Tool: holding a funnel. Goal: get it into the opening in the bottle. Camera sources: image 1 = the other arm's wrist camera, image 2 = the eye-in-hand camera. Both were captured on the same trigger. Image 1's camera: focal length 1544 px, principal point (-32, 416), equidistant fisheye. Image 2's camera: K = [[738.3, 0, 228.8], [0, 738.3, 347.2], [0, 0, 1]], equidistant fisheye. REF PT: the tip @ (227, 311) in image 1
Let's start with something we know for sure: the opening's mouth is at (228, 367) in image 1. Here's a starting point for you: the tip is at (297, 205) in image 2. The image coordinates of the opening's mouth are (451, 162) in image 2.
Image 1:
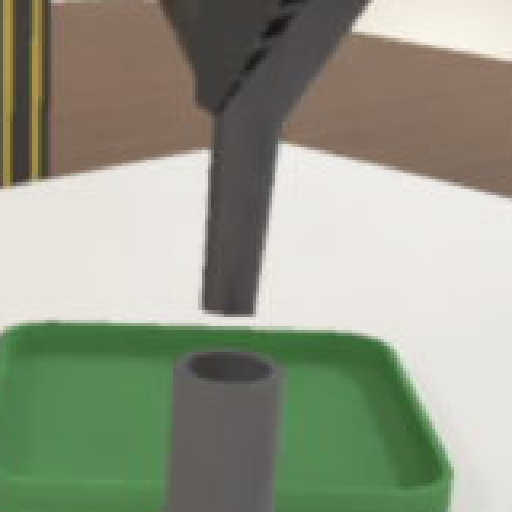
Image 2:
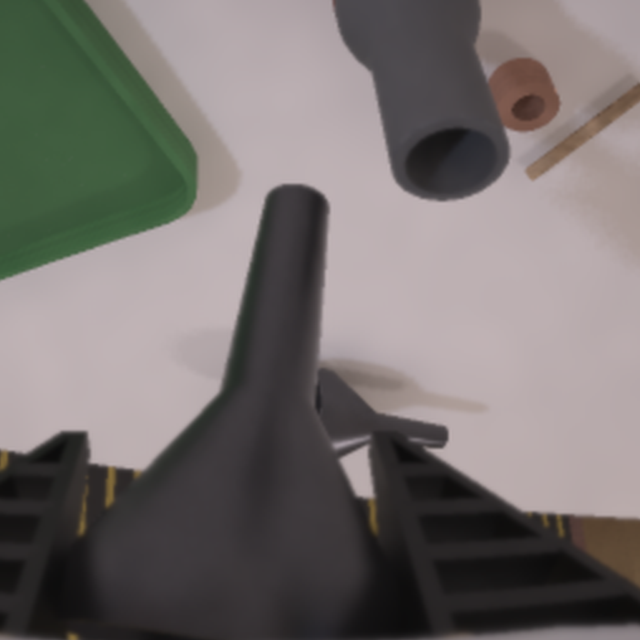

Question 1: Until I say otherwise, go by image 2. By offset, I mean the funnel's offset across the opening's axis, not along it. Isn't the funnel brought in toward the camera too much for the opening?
No
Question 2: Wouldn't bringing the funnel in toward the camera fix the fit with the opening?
Yes
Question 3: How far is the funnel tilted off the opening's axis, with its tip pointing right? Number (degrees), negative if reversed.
9
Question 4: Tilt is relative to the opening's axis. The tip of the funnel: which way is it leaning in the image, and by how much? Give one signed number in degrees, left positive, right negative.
-9°
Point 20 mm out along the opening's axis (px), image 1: (234, 260)
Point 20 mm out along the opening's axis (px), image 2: (475, 259)
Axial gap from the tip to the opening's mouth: 1.6 mm
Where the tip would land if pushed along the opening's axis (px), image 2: (296, 198)
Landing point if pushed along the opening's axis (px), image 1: (226, 319)
